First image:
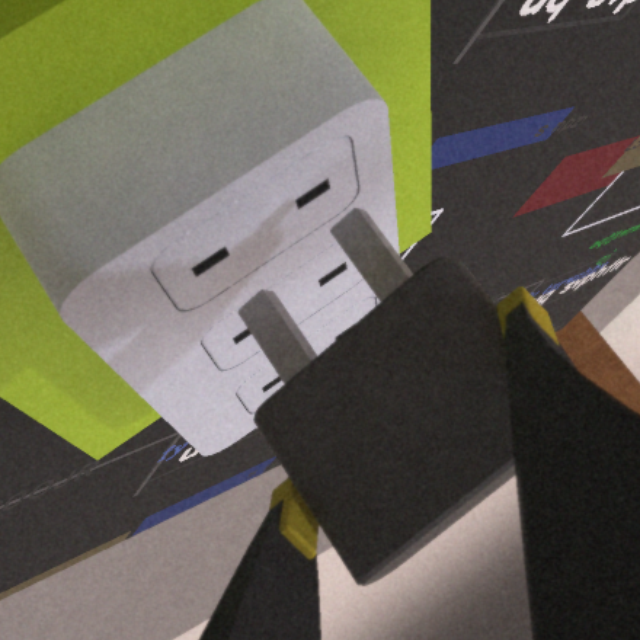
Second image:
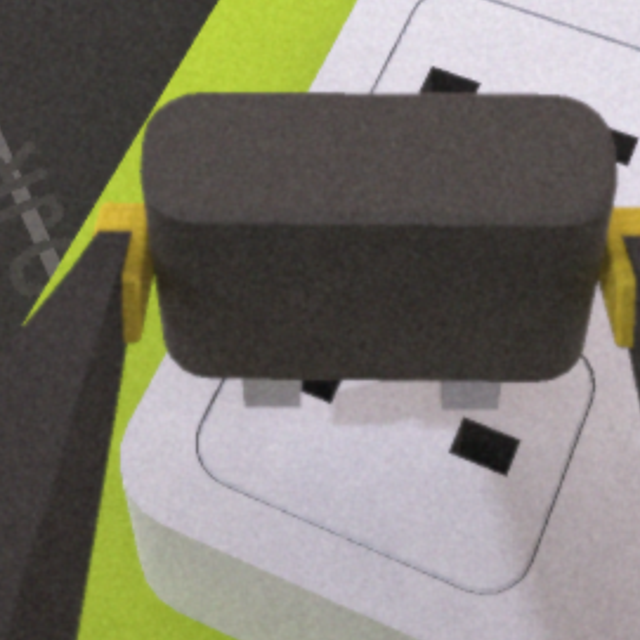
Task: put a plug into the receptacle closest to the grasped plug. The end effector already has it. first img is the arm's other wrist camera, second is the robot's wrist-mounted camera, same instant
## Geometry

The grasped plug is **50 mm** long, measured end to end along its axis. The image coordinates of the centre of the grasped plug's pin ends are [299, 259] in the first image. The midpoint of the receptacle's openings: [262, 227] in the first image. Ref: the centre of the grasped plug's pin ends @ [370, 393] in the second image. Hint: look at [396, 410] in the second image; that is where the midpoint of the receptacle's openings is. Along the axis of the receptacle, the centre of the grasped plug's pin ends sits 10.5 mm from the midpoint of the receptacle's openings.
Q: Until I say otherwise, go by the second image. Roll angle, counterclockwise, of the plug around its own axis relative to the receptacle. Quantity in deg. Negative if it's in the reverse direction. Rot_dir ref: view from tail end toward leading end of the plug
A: 23
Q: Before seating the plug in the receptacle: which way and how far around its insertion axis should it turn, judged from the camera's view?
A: clockwise 23°
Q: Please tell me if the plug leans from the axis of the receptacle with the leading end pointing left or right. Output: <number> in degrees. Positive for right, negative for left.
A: -1
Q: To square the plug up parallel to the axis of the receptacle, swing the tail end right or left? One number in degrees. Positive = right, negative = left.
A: -1
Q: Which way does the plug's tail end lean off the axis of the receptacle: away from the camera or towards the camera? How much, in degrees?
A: 1° towards
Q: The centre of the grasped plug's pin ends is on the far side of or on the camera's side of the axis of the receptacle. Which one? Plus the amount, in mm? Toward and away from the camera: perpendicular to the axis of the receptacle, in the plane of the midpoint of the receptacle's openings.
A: 3.3 mm to the camera's side
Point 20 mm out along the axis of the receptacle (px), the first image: [324, 315]
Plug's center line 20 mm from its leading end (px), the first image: [364, 352]
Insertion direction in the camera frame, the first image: [-0.57, -0.73, 0.37]
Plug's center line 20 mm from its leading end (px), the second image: [373, 307]
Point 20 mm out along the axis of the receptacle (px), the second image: [399, 326]
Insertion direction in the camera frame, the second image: [0.03, 0.68, 0.73]
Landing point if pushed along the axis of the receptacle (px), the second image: [370, 435]
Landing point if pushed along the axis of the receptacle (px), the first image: [267, 214]
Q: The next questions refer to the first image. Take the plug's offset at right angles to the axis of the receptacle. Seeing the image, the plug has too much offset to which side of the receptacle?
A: The right
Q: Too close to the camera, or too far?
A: Too close.
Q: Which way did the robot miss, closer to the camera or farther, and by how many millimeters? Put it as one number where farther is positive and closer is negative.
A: -4.0 mm
